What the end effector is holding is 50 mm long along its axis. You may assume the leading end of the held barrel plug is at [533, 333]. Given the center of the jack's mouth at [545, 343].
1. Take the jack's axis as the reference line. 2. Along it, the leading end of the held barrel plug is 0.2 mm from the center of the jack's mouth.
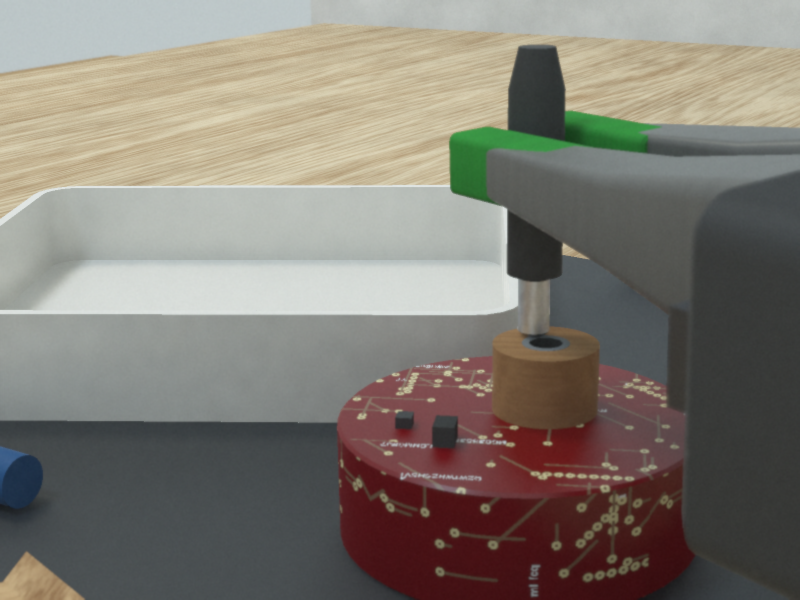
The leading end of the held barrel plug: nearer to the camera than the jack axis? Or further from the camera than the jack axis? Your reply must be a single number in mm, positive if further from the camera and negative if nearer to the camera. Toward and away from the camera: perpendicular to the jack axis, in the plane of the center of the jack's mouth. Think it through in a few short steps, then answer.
Leading end at [533, 333], jack at [545, 343]
Gap along the axis ≈ 0.2 mm
Pushed straight in, it lands at [533, 334]
Its miss has a component of 8.1 px further from the camera
Scale that way ≈ 1.88 px/mm
Offset = 8.1 / 1.88 = 4.3 mm
Answer: 4.3
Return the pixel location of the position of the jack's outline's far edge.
[545, 337]
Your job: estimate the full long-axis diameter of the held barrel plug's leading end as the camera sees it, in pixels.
22 px
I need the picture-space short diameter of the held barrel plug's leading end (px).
7 px
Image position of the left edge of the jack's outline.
[529, 342]
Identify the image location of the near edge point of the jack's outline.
[545, 348]
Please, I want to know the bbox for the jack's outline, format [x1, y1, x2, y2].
[529, 337, 562, 348]
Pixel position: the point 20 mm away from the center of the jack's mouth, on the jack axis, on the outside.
[547, 229]
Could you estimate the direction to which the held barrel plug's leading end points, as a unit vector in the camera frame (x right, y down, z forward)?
[0.01, 0.96, 0.28]
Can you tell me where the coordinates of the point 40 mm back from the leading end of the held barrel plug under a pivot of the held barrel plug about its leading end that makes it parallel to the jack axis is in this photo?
[536, 104]
